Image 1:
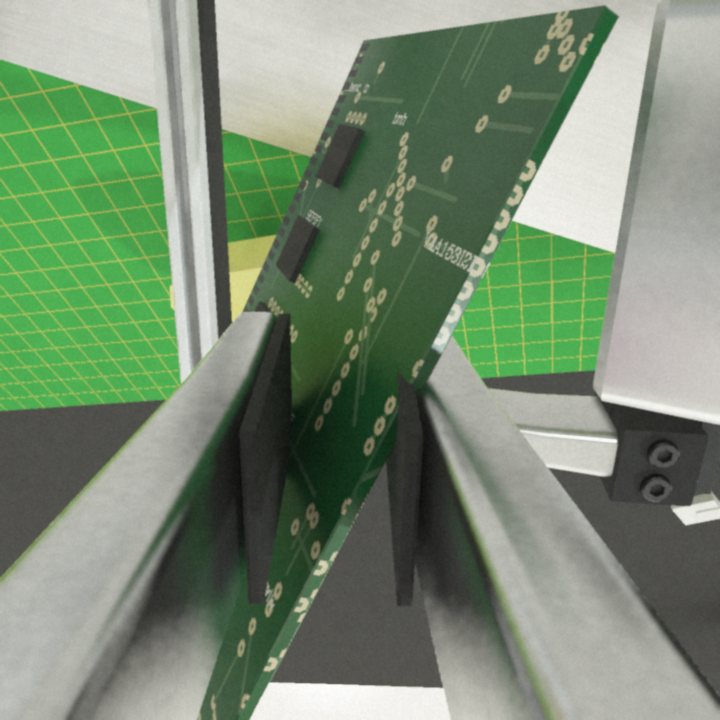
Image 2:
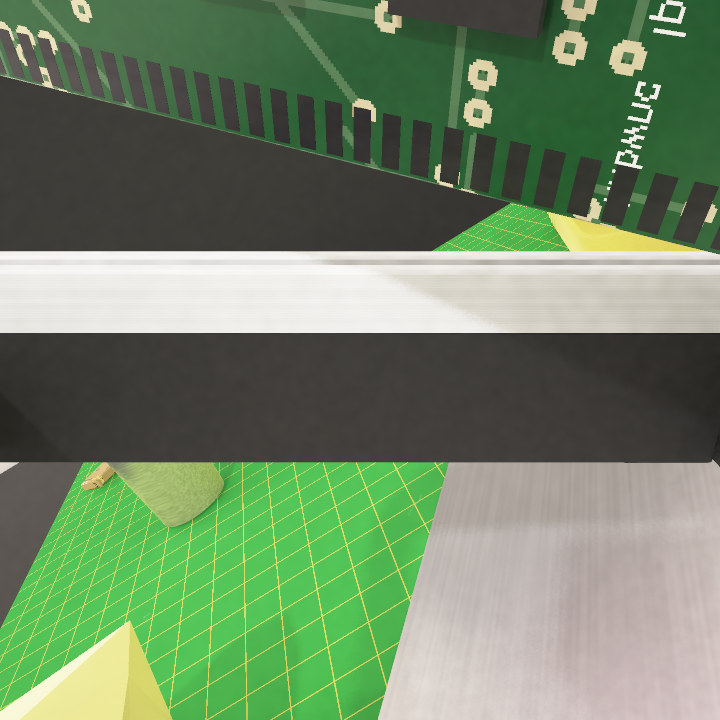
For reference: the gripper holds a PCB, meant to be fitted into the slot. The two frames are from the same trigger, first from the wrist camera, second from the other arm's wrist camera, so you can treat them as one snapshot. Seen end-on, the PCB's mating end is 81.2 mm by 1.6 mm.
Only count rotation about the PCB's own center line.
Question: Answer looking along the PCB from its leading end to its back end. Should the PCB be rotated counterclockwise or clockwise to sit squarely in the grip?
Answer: Clockwise
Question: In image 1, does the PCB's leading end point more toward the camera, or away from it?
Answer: Away
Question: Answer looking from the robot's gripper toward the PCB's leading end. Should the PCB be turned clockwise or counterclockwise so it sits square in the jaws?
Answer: Counterclockwise
